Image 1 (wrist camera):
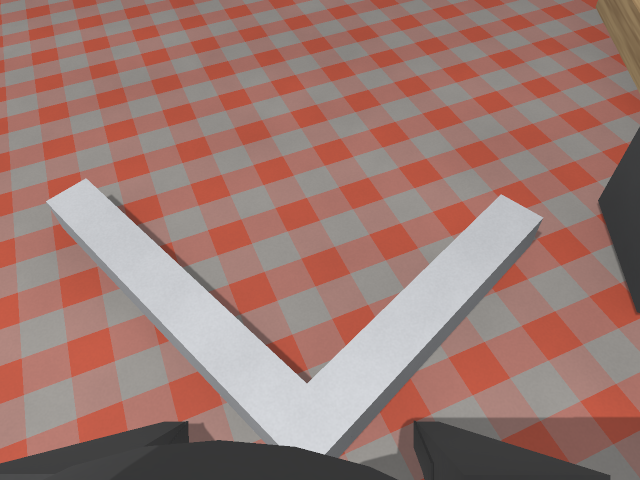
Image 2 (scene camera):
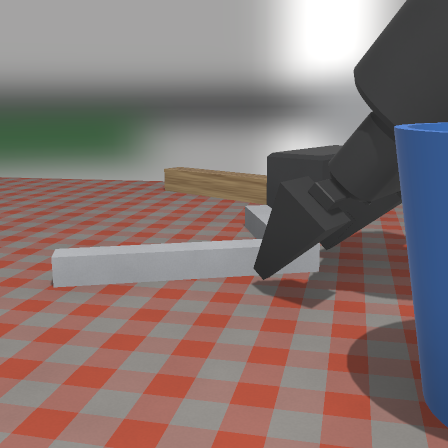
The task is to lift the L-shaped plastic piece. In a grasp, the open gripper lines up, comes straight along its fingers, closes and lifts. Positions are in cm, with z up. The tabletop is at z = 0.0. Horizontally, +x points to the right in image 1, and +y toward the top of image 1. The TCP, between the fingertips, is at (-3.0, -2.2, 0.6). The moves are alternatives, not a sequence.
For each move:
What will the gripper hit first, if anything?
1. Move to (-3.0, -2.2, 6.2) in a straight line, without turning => Nothing
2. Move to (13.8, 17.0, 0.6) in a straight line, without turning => The L-shaped plastic piece
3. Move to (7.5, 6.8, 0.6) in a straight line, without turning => The L-shaped plastic piece
